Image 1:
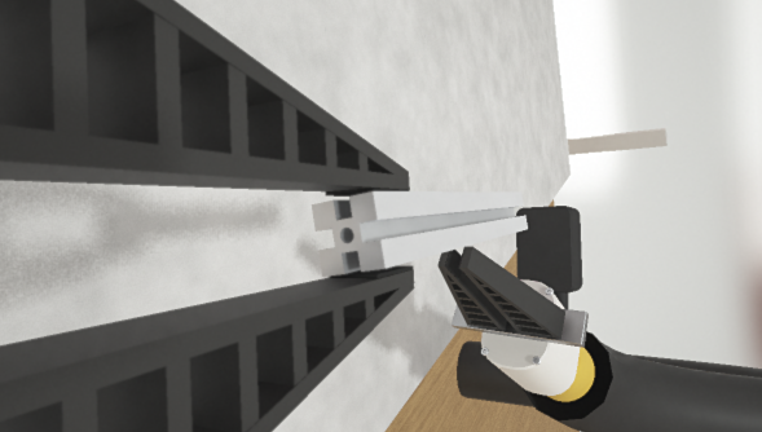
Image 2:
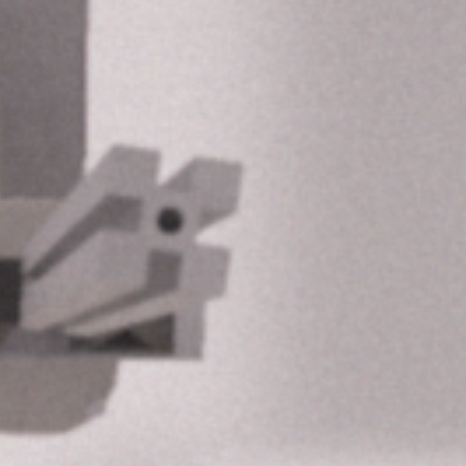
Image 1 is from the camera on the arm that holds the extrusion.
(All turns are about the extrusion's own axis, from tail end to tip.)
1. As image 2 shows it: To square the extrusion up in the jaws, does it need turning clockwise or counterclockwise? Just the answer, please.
counterclockwise

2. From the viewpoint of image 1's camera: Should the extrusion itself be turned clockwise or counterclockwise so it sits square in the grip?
clockwise
